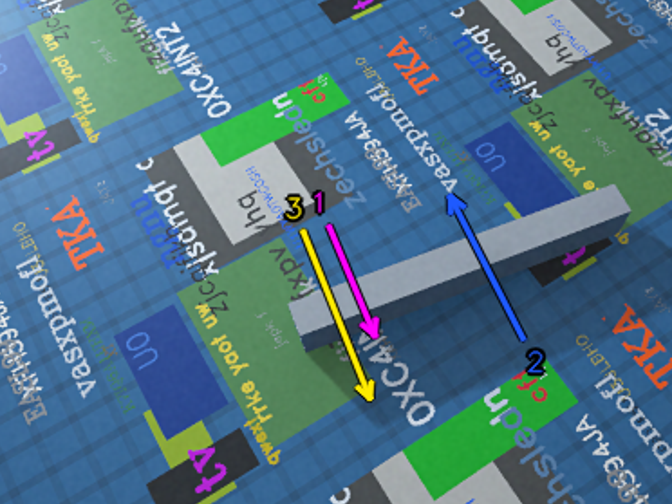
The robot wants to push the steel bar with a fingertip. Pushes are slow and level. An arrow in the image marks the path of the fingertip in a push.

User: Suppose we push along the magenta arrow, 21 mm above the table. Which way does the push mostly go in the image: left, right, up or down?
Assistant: down

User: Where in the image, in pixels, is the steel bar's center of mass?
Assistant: (463, 266)

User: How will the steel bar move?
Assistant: It slides, and turns counterclockwise by about 20° (seen from above).
